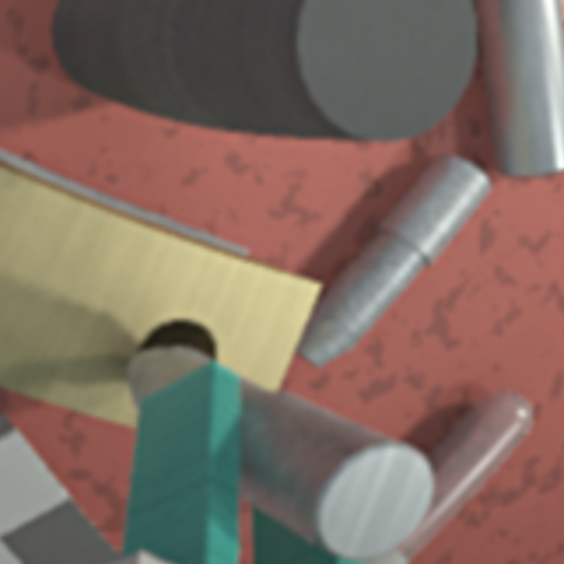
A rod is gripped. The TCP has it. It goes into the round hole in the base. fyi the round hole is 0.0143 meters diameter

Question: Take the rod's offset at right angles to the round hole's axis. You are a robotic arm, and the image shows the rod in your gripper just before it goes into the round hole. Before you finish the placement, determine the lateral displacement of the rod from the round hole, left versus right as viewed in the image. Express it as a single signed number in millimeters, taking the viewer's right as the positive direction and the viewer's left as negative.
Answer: -6 mm
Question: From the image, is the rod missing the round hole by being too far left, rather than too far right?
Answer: Yes
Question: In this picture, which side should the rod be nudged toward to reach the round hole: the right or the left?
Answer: It should be nudged toward the right.
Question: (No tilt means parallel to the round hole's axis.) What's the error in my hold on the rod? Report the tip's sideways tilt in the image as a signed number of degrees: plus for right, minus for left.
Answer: -3°
